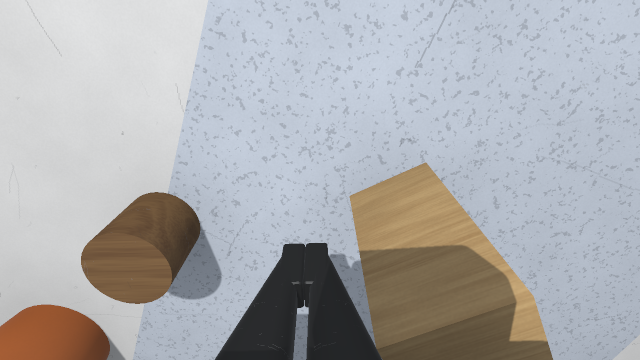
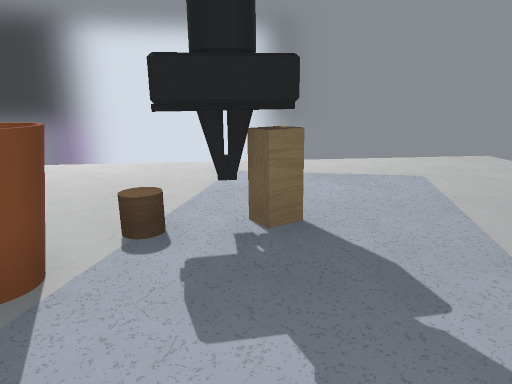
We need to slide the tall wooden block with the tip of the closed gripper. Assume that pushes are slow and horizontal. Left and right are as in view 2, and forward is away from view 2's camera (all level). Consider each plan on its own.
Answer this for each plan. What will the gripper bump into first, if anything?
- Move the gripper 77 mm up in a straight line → Nothing
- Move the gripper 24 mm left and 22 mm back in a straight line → Nothing
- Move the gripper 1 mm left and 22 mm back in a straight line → Nothing
